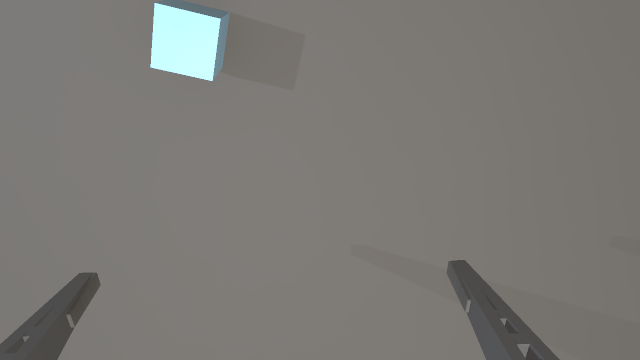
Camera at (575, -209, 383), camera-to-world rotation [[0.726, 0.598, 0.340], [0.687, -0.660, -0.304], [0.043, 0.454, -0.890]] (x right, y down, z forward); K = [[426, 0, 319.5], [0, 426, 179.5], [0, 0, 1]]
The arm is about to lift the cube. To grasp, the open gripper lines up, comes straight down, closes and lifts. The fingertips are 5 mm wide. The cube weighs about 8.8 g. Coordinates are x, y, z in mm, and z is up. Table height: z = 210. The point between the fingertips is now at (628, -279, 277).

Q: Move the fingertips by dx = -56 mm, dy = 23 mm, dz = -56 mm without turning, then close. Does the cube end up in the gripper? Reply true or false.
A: true
